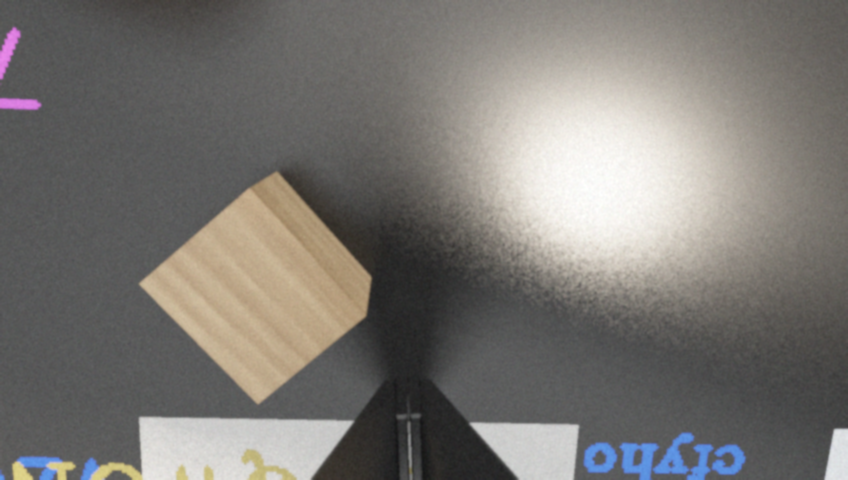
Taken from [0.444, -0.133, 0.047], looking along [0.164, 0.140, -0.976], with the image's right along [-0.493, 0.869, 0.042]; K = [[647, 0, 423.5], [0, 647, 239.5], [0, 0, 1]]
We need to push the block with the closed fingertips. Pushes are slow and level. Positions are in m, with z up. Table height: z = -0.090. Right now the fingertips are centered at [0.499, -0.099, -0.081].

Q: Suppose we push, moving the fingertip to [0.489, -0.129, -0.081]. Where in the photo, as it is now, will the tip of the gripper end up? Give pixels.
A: [302, 302]

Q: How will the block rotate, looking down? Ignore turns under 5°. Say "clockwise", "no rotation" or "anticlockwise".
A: no rotation
